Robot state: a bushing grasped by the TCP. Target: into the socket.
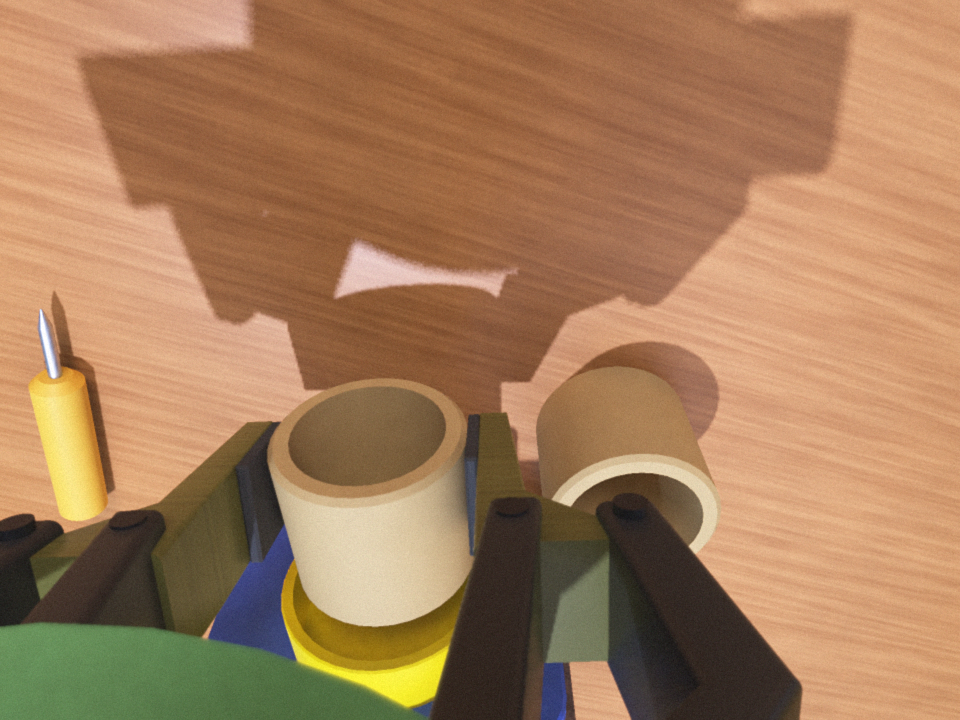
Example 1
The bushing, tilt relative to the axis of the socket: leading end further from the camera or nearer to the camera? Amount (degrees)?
0 degrees
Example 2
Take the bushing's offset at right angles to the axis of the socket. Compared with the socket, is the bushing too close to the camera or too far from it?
Too far
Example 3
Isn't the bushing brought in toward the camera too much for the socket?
No
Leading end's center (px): [387, 549]
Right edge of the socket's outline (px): [476, 554]
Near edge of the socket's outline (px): [401, 656]
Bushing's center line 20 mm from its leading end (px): [375, 475]
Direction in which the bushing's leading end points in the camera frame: [0.04, 0.84, 0.54]
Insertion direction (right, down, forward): [0.05, 0.83, 0.55]
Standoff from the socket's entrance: 4.9 mm
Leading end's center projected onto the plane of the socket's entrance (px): [390, 566]
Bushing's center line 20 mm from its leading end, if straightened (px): [374, 476]
